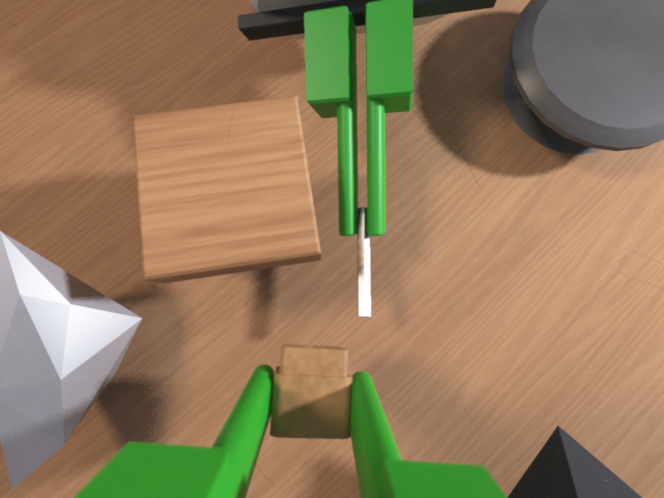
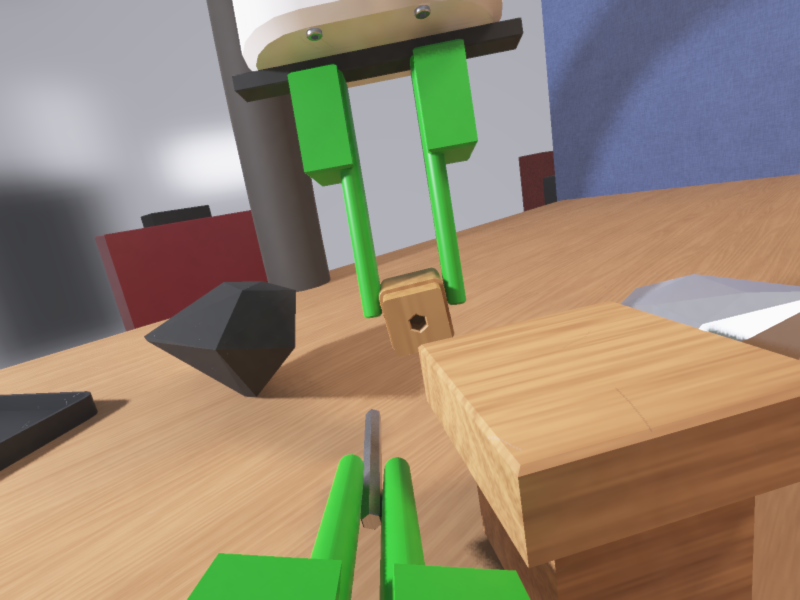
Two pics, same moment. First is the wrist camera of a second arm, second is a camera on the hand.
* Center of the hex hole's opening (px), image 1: (313, 346)
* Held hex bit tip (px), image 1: (364, 317)
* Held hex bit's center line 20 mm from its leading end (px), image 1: (363, 268)
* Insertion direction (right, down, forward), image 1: [-0.05, 0.97, -0.22]
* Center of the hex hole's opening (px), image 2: (418, 323)
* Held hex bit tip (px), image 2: (373, 415)
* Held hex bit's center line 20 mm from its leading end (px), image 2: (372, 452)
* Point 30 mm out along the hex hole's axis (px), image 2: (423, 361)
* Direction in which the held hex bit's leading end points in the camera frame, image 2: [-0.03, -0.28, 0.96]
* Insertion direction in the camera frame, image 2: [0.01, -0.29, 0.96]
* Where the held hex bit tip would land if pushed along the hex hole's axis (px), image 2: (374, 398)
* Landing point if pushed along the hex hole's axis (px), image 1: (363, 346)
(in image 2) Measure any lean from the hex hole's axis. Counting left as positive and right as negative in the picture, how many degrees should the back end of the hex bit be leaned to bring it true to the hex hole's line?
2°
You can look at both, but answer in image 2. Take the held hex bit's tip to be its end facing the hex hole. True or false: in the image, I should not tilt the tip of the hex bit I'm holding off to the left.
True
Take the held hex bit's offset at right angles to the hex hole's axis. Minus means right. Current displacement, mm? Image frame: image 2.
15 mm
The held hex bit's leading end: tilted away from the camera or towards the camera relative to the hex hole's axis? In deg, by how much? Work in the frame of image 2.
1 degree away
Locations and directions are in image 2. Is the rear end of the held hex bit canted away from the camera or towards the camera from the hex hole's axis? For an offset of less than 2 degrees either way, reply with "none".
none
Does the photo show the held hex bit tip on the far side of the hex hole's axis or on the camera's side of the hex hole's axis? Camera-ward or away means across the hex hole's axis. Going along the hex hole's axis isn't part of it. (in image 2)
Far side
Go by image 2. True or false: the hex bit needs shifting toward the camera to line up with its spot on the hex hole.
True
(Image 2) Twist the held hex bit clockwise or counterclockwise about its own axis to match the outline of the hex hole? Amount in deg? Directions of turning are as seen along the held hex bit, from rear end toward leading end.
1 degree counterclockwise
